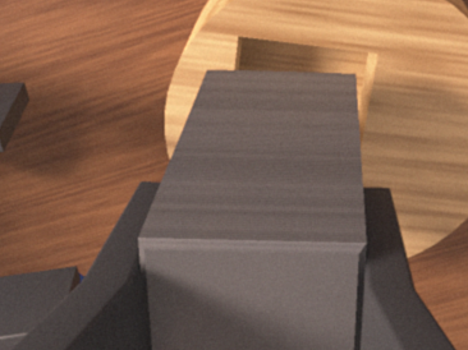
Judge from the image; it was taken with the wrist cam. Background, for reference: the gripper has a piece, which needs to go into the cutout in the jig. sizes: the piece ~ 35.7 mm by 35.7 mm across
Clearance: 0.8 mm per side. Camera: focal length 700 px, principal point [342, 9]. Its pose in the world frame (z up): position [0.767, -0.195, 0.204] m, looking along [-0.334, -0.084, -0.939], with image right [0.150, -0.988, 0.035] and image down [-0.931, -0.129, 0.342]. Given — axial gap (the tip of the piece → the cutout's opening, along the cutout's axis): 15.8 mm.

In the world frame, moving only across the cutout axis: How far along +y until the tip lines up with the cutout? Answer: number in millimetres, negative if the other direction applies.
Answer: -4.2
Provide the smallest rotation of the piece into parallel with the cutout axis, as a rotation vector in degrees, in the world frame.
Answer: [2, 0, 0]
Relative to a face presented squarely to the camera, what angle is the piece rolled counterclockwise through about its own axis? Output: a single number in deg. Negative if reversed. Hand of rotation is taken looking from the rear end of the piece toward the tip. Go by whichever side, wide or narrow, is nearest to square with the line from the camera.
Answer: 6.9
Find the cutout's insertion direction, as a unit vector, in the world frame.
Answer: [0.00, 0.00, -1.00]
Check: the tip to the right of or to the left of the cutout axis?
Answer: Left
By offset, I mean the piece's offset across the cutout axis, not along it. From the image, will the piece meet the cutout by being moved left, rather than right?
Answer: No
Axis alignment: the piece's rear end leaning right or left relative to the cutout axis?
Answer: Left
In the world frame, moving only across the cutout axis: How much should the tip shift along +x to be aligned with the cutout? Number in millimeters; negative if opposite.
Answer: -0.3
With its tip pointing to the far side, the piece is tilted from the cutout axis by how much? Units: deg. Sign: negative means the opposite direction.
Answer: -0.3
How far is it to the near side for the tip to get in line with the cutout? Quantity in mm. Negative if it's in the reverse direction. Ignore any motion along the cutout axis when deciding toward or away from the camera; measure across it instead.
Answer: -0.6
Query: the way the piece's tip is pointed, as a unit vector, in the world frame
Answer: [0.01, -0.03, -1.00]
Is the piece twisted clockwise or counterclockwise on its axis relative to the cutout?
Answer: Counterclockwise
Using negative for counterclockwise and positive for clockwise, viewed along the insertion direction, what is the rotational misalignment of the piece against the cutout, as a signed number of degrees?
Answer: -6.7°
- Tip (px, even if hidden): [281, 134]
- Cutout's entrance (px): [299, 107]
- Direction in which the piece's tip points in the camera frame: [-0.01, -0.35, 0.94]
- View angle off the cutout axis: 28.0 degrees
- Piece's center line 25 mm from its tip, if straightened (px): [276, 192]
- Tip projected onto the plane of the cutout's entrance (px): [284, 104]
